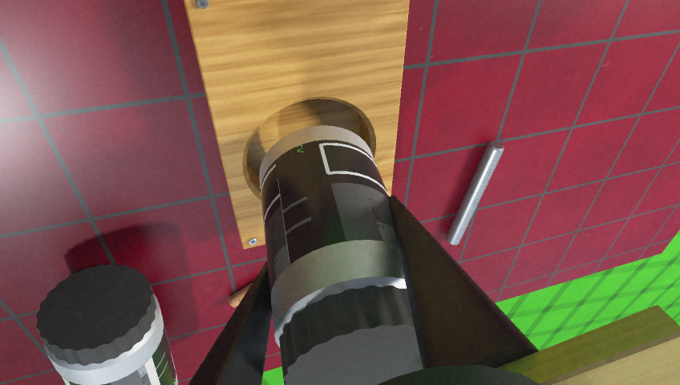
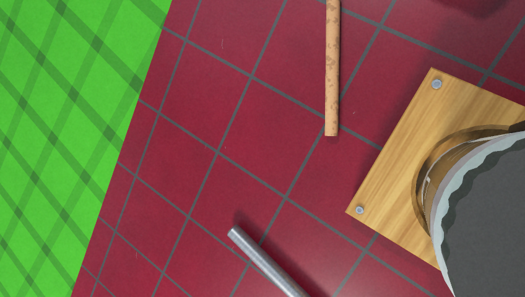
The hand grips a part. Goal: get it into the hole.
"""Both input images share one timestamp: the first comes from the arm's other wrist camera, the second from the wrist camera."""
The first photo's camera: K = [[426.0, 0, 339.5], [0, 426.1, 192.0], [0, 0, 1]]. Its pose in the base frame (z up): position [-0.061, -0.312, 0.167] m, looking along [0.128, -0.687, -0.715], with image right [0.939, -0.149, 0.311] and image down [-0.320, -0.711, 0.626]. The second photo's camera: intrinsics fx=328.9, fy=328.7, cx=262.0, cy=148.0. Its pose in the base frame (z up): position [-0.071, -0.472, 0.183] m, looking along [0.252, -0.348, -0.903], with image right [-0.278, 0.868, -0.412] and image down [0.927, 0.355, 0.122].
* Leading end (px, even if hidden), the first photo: (316, 170)
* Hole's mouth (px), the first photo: (312, 159)
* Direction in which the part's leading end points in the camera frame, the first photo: [-0.20, -0.69, 0.70]
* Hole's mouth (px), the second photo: (489, 196)
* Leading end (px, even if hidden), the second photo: (488, 198)
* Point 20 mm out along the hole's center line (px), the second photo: (500, 209)
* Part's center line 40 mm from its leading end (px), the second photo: (518, 216)
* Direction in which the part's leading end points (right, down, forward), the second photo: [0.40, 0.01, 0.91]
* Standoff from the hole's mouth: 6 mm
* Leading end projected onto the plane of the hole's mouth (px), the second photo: (485, 194)
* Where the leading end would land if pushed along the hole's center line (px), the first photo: (312, 161)
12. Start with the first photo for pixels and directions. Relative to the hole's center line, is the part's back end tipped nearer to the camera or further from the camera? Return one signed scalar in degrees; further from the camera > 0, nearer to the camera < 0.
1
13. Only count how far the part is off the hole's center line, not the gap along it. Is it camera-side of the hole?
No.
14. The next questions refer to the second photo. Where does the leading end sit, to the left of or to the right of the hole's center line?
Left
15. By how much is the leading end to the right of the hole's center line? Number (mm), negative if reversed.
-1
